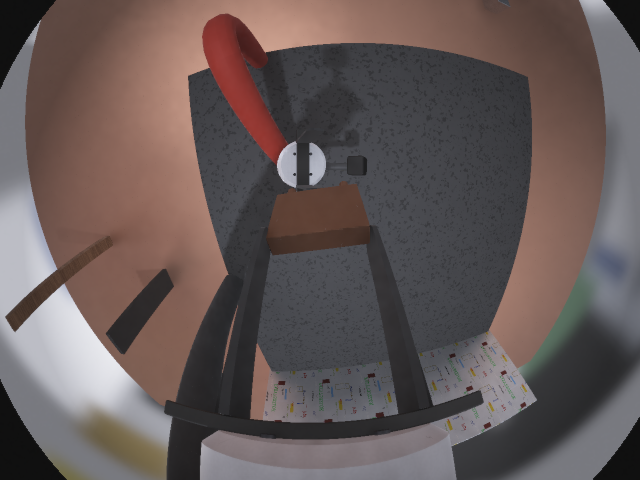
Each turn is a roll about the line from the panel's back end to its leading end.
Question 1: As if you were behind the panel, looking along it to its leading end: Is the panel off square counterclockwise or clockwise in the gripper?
Counterclockwise
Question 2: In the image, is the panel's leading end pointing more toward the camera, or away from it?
Away
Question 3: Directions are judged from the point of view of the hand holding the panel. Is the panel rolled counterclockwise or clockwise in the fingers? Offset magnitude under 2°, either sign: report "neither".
Counterclockwise
